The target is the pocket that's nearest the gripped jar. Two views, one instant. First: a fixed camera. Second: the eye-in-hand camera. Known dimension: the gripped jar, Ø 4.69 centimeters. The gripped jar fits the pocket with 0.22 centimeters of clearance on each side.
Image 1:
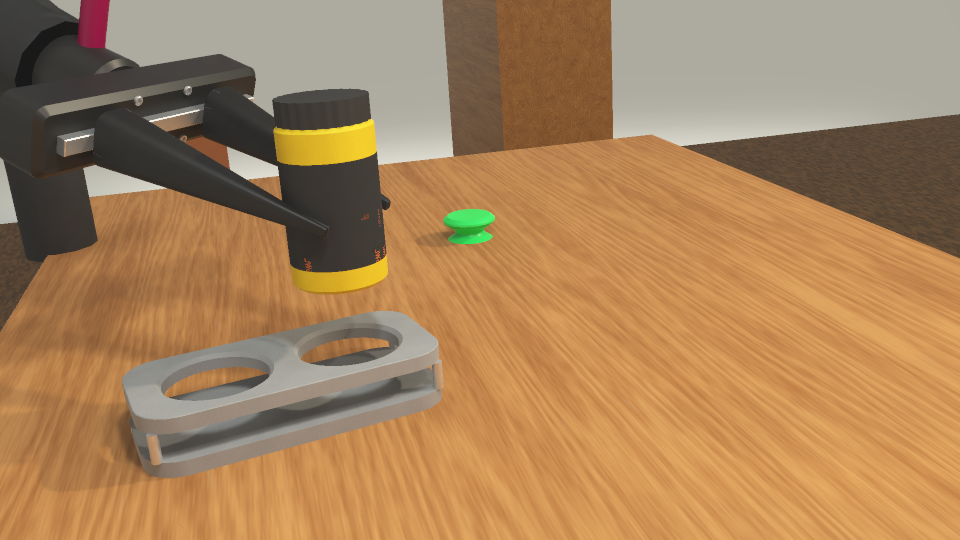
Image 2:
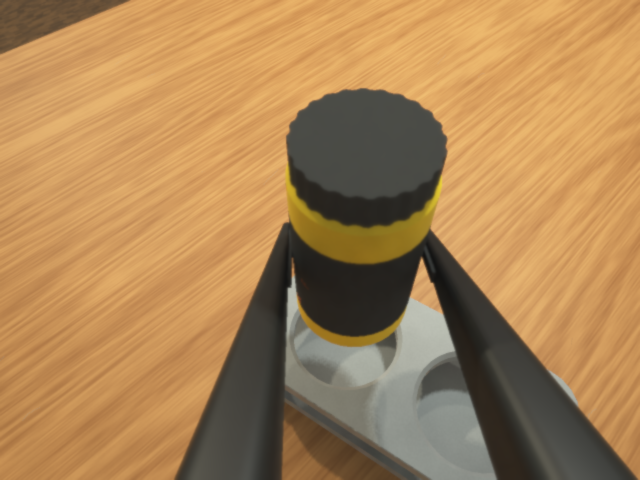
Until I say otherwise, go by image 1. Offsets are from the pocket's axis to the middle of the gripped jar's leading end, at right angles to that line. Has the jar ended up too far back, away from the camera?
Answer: No
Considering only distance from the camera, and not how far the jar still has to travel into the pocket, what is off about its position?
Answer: It is too close to the camera
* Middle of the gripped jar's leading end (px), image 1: (340, 279)
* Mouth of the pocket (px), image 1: (348, 343)
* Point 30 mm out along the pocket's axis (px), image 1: (342, 287)
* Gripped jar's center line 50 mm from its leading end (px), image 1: (330, 180)
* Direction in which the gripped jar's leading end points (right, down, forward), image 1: [0.06, 0.95, 0.31]
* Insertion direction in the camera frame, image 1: [0.06, 0.95, 0.32]
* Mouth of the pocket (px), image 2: (345, 334)
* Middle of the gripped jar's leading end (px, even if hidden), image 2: (351, 297)
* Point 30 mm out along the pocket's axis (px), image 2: (348, 304)
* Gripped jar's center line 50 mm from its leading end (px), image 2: (358, 227)
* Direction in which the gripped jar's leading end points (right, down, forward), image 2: [0.01, 0.59, 0.81]
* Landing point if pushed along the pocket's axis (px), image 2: (348, 332)
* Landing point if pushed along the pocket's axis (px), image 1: (348, 344)
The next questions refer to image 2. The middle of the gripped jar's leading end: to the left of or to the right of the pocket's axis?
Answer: Right
